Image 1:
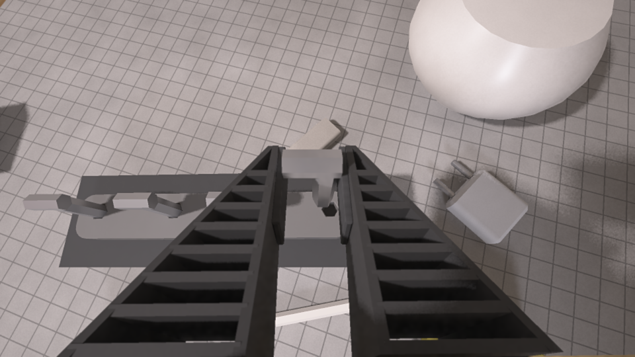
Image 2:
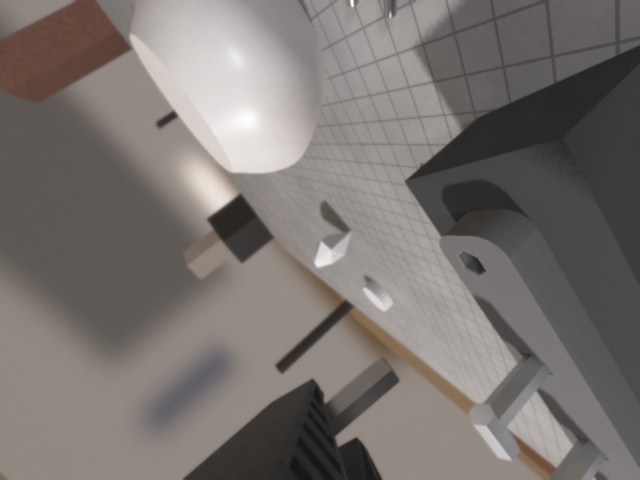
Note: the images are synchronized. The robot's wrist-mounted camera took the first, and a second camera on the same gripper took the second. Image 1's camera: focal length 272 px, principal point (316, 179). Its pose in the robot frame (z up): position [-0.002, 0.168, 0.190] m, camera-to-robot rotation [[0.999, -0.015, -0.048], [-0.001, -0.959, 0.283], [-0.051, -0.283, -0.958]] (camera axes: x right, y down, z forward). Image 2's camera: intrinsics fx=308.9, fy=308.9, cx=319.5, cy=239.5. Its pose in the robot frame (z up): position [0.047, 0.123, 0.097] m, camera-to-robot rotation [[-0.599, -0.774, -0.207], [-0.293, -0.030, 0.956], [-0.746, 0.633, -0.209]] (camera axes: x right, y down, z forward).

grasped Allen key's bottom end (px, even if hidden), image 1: (322, 198)
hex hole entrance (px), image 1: (330, 209)
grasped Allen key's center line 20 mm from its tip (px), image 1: (324, 180)
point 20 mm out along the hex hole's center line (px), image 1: (330, 200)
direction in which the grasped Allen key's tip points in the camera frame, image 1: [-0.01, 0.35, 0.94]
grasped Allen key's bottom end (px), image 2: (390, 367)
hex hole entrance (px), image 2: (470, 263)
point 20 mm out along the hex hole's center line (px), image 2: (422, 311)
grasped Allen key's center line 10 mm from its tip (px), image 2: (359, 394)
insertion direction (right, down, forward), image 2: [0.75, -0.63, 0.21]
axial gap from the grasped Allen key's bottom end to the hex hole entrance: 36 mm
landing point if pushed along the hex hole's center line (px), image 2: (483, 272)
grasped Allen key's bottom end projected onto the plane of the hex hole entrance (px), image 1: (324, 214)
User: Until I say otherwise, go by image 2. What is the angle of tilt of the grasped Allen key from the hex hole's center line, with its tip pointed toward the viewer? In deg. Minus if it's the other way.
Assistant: 1
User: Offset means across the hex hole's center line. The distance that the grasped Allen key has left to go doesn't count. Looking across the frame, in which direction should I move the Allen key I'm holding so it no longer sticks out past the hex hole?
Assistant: To the left.
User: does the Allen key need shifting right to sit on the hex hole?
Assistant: no
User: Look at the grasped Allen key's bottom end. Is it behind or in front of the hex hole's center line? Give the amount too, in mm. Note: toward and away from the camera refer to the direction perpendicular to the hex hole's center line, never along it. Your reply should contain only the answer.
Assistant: 1 mm in front
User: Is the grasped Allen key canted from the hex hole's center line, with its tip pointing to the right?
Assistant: yes
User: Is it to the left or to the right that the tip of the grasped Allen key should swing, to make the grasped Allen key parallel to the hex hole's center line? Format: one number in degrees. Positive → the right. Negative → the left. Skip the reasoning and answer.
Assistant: -5
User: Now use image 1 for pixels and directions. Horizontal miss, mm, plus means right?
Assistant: -3 mm
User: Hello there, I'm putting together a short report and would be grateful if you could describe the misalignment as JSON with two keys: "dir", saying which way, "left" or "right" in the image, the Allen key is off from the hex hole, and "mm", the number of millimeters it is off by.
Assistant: {"dir": "left", "mm": 3}
